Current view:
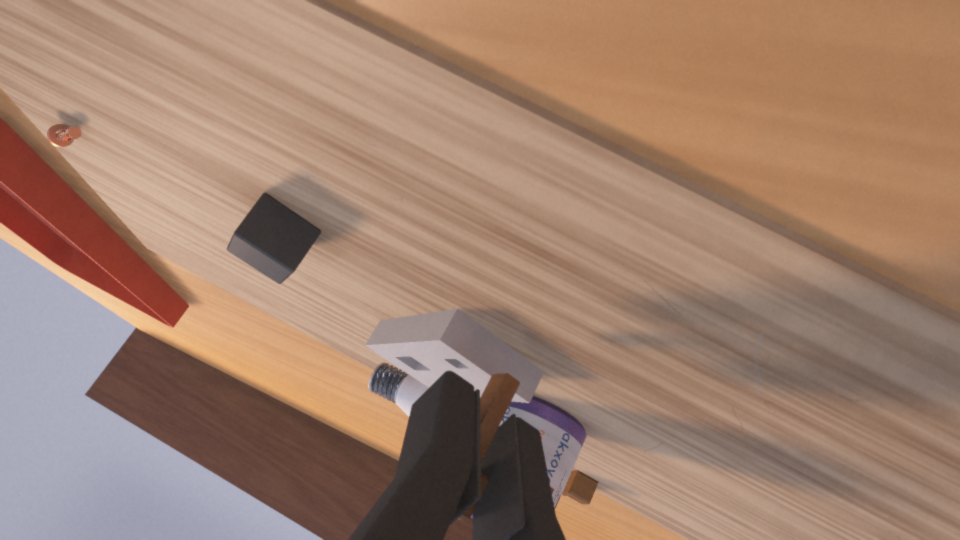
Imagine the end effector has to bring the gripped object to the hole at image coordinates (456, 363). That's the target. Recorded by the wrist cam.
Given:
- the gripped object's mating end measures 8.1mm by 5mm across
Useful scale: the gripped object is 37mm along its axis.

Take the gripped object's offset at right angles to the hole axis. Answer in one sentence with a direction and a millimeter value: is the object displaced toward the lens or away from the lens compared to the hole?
It is displaced 25.5 mm toward the lens.

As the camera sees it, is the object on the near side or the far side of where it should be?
the near side

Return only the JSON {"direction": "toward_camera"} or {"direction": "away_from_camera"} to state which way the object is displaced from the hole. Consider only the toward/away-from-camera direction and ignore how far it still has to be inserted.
{"direction": "toward_camera"}

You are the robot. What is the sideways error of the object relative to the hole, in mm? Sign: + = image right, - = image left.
+14.5 mm
